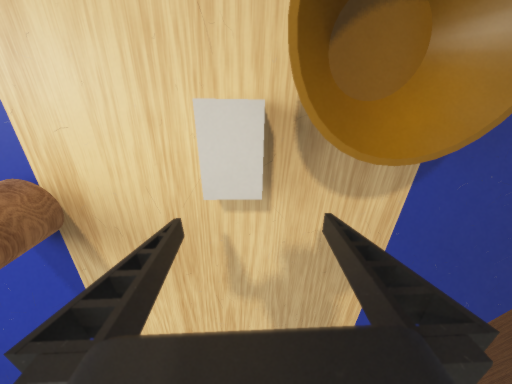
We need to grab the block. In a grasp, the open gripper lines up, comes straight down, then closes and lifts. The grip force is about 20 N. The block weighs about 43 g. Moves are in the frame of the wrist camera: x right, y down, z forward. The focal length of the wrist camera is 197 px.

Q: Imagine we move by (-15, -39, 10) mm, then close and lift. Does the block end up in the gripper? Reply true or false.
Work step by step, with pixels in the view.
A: Open fingertips: (163, 155) and (291, 151)
Their height above the table: 21 mm
Way in: clear.
The fingers overlap it by 4 mm from their tips.
Width at the pads: 35 mm
Once gripped, the pads press on it head-on.
Weight: about 43 g
Center of mass: (232, 149), 0 mm horizontally from the middle of where it's gripped
The pads can hold that.
Answer: true

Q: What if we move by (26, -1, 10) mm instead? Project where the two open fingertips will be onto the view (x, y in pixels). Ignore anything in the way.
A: (236, 221) and (363, 217)

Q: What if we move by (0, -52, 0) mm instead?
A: (182, 125) and (323, 122)

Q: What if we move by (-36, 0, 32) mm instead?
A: (146, 218) and (253, 215)

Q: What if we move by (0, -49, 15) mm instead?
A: (192, 139) and (314, 136)

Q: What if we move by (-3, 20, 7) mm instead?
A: (182, 261) and (314, 256)
